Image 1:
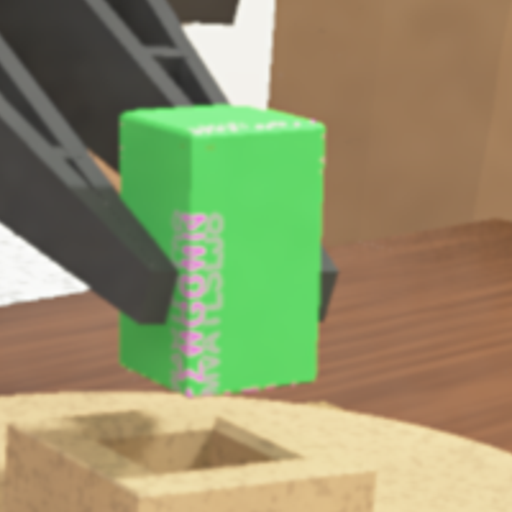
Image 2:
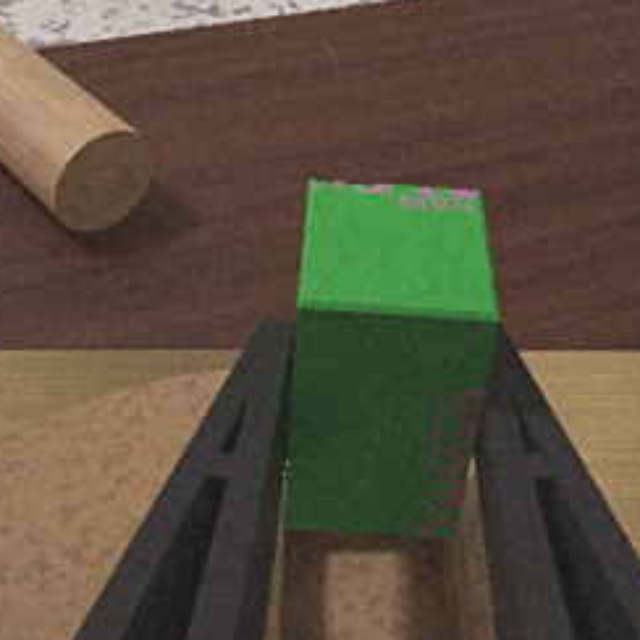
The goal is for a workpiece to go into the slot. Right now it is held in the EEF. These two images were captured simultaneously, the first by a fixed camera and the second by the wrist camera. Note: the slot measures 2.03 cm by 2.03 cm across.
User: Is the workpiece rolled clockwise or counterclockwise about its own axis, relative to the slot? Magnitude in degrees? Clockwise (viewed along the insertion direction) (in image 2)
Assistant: Clockwise, 2.2°

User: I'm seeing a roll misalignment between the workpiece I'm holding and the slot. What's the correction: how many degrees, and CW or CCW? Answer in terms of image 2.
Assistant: 2.2° CCW

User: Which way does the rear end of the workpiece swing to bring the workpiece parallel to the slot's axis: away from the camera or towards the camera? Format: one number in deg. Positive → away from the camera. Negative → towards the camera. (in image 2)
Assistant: 0.3

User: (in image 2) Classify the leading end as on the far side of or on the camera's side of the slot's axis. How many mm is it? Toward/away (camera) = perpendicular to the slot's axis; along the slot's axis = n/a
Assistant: Far side, 5.4 mm

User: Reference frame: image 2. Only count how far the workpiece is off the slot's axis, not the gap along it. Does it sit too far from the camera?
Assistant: Yes.

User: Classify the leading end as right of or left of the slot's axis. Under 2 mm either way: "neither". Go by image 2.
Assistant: neither

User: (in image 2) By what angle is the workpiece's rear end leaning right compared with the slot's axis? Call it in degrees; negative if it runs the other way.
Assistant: 2.7

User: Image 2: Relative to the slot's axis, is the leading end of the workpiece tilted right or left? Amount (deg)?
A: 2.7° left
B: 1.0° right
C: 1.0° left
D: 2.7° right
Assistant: A
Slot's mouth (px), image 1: x=188, y=443
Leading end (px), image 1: x=215, y=375
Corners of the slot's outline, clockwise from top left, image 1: x=86, y=430, x=212, y=418, x=293, y=456, x=162, y=471
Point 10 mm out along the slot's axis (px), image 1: x=193, y=371
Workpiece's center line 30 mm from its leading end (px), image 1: x=220, y=145
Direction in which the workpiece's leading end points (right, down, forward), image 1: [-0.01, 0.94, 0.33]
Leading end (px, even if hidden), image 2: x=369, y=460
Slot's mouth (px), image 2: x=368, y=562
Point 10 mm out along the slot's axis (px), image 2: x=371, y=507
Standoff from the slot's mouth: 10.8 mm
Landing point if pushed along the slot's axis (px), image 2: x=366, y=520
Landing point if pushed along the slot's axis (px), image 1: x=210, y=454

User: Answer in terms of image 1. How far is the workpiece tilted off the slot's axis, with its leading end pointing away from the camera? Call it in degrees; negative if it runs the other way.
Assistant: 1.0

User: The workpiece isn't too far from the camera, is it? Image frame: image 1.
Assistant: No, it isn't.

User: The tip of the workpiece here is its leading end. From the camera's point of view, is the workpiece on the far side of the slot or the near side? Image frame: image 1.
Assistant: The near side
